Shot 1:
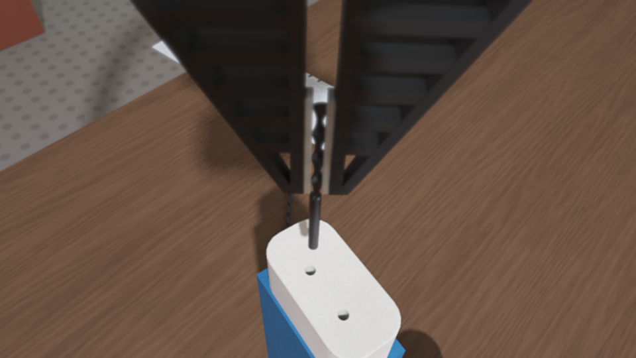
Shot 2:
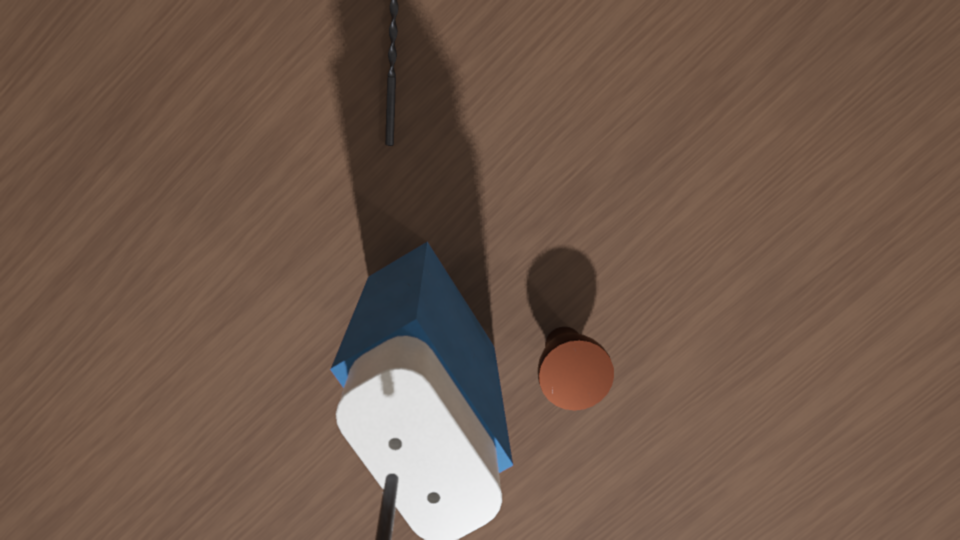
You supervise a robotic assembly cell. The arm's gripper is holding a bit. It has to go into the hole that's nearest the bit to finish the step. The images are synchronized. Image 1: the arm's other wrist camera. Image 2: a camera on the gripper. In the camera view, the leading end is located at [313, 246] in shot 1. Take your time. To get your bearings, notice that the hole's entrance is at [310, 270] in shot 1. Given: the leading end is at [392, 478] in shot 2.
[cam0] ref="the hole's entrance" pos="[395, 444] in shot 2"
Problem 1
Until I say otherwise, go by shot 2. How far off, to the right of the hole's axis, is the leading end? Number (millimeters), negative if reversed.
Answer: 0.5
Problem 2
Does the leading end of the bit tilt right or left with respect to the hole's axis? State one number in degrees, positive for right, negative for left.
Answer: 0
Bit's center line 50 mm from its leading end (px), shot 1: [319, 118]
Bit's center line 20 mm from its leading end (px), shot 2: [383, 535]
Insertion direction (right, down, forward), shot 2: [-0.04, -0.27, 0.96]
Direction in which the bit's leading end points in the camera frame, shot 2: [-0.04, -0.27, 0.96]
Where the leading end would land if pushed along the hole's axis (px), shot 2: [397, 444]
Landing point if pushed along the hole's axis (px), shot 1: [311, 270]
